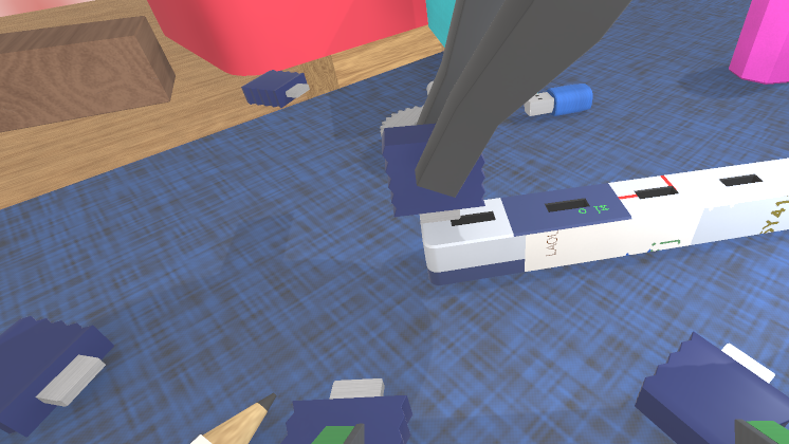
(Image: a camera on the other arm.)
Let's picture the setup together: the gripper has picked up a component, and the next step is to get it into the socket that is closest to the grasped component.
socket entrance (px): (472, 218)
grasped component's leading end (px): (440, 218)
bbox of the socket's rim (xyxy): [451, 211, 494, 225]
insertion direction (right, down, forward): [0.02, 0.74, 0.67]
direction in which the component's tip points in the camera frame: [-0.01, 0.73, 0.69]
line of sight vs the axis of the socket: 51°
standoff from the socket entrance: 2.4 mm
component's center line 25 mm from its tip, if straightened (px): (430, 140)
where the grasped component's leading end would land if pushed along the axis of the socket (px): (441, 224)
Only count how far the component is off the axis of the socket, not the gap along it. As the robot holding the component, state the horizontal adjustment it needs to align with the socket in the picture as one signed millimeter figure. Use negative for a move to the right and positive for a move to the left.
-9.3 mm
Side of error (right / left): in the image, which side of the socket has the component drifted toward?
Left
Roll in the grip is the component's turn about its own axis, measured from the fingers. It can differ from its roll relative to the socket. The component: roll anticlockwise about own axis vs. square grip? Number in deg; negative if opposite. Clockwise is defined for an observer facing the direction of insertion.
0
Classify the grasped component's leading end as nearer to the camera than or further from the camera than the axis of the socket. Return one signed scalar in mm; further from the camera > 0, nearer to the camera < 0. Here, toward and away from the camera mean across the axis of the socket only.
-1.5
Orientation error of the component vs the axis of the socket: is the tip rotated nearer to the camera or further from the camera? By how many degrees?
further, 1°
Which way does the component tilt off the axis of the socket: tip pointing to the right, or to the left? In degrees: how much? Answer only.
left, 2°
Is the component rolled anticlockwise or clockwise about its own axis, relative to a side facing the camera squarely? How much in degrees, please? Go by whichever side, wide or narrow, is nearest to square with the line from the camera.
anticlockwise, 3°
